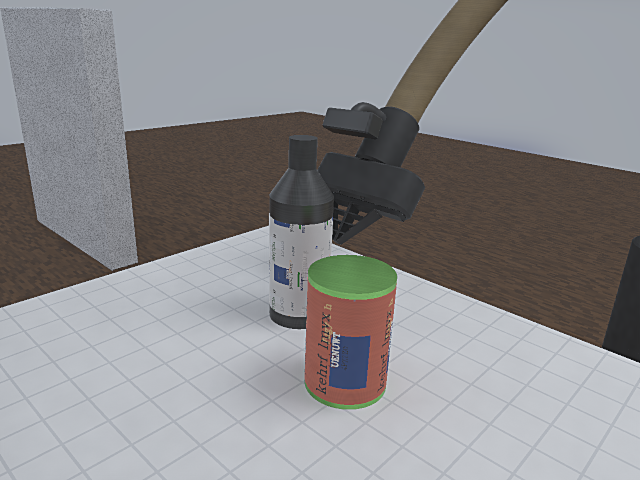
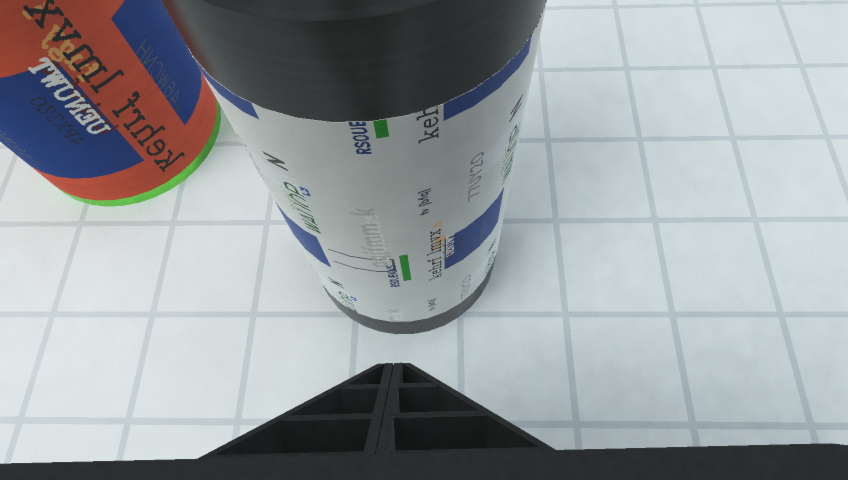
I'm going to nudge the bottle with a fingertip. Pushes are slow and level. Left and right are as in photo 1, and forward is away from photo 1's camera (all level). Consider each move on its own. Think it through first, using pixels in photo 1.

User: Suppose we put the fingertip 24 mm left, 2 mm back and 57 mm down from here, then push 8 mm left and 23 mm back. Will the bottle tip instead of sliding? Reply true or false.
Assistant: Center of mass: (300, 247)
Path: (314, 286) to (307, 295)
The push is 11 mm up, and the edge of the base is 33 mm past the center of mass.
Tipping takes table friction over about 3.0, and most tables have less.
Answer: false

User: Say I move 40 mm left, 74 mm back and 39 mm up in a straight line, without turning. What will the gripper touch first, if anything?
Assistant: Path of the gripper's tip: (336, 242) to (301, 233)
Height above the table: 68 mm to 106 mm
After 30 mm, a finger hits the bottle at (322, 237).
Answer: The bottle

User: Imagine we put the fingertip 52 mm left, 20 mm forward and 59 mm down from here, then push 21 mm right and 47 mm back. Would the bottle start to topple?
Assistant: Center of mass: (300, 247)
Path: (291, 278) to (307, 297)
The push is 9 mm up, and the edge of the base is 33 mm past the center of mass.
Tipping takes table friction over about 3.7, and most tables have less.
Answer: No

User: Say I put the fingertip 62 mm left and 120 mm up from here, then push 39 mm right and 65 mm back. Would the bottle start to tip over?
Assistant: Center of mass: (300, 247)
Path: (284, 136) to (320, 151)
The push is 188 mm up, and the edge of the base is 33 mm past the center of mass.
Tipping takes table friction over about 0.2, and most tables have more.
Answer: Yes.
